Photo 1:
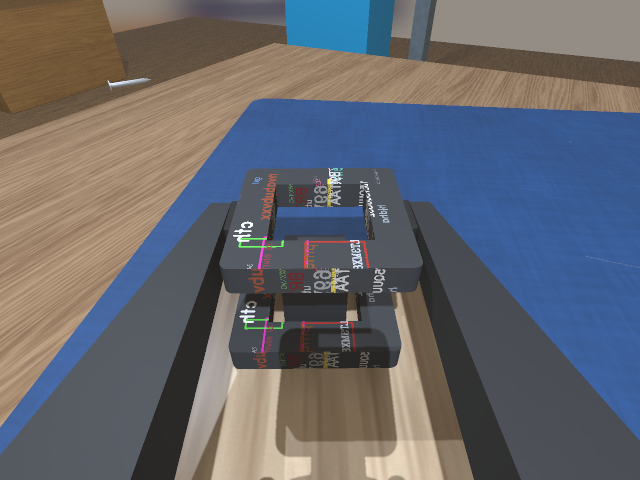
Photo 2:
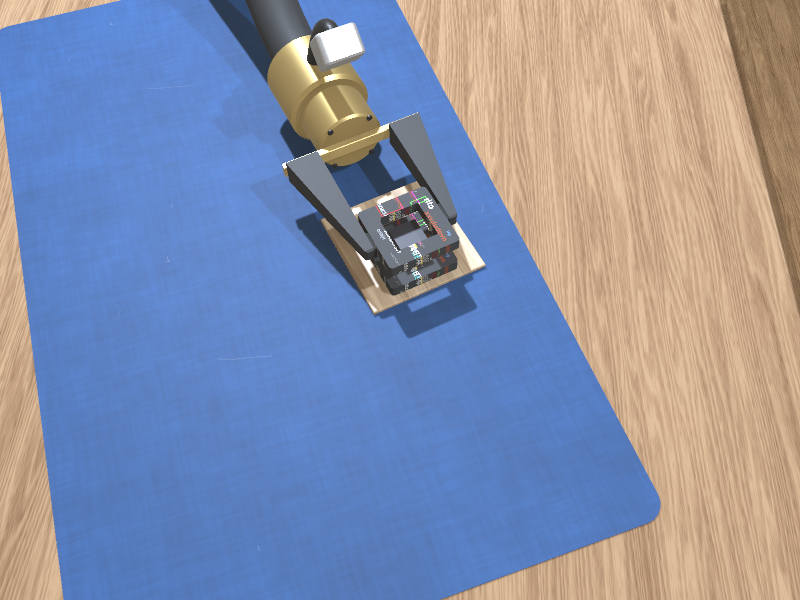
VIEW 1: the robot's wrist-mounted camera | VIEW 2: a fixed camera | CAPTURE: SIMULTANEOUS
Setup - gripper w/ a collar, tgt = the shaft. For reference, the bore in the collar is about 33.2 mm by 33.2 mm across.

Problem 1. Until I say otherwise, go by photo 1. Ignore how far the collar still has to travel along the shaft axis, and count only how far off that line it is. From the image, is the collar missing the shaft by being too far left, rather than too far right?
No
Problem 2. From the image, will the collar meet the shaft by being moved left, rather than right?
Yes
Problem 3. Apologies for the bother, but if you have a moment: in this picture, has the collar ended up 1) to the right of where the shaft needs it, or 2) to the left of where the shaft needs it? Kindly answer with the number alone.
1
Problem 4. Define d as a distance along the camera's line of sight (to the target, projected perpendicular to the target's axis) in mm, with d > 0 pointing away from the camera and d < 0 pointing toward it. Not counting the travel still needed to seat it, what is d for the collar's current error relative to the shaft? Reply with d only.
4.0
